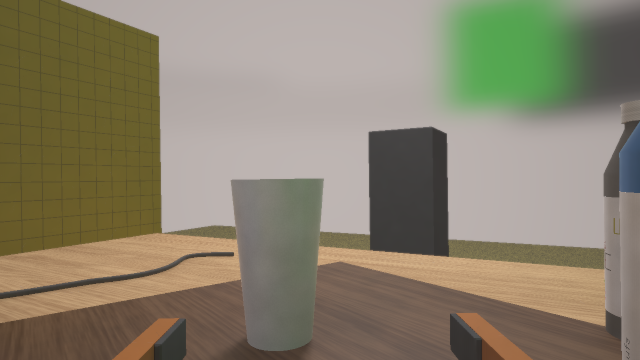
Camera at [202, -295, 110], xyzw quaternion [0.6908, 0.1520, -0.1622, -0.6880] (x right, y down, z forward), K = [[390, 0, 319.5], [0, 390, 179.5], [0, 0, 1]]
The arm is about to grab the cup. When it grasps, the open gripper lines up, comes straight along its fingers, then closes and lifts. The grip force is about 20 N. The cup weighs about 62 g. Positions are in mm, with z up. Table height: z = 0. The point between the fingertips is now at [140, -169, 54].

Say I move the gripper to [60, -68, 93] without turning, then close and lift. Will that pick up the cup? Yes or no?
Yes

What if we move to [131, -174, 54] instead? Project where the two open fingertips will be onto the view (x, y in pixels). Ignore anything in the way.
[155, 337] and [420, 332]

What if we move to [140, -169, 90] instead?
[184, 236] and [448, 232]

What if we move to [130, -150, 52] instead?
[202, 320] and [430, 316]

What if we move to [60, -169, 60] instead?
[51, 296] and [263, 292]
